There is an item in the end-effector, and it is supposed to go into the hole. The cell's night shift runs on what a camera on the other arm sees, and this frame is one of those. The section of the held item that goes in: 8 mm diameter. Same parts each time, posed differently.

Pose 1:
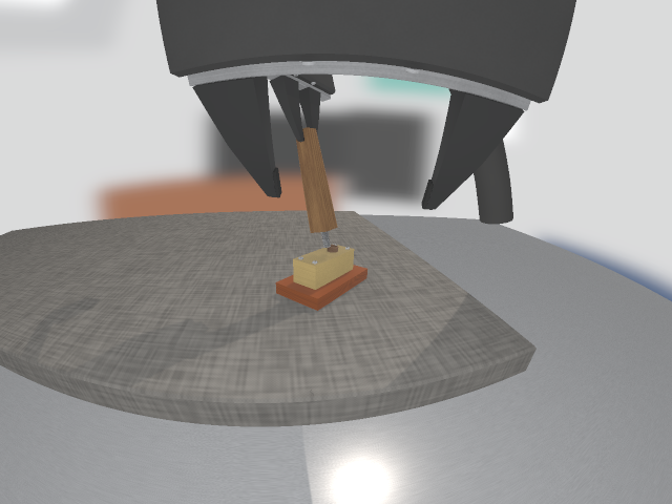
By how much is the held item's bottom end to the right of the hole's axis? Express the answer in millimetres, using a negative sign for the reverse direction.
-5.8

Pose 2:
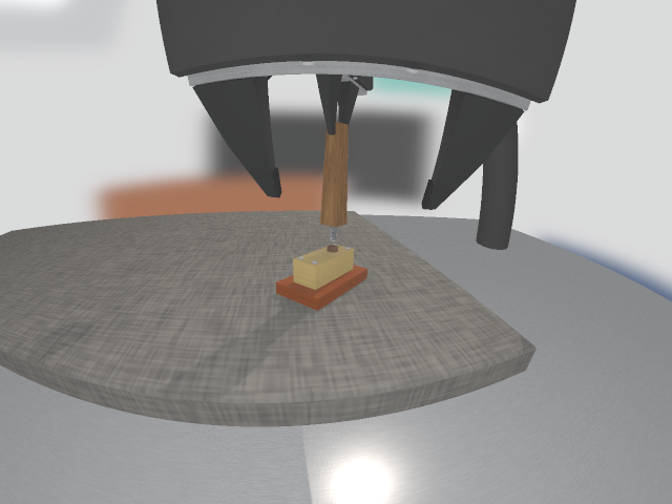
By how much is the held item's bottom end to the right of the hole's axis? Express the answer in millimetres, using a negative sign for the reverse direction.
0.0

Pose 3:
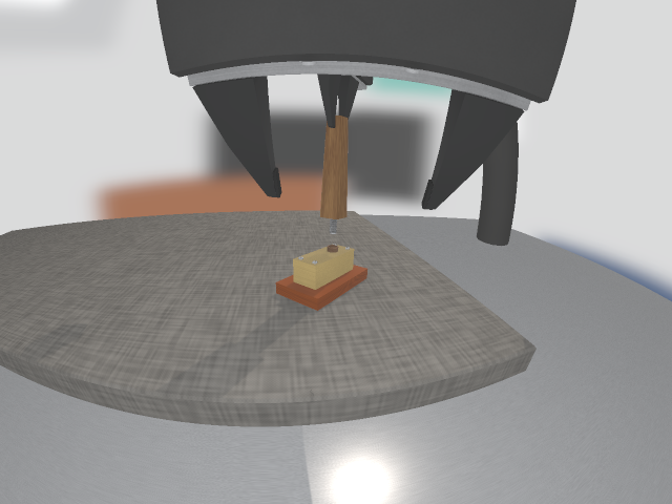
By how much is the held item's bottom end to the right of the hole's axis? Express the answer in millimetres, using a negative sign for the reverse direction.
-0.3
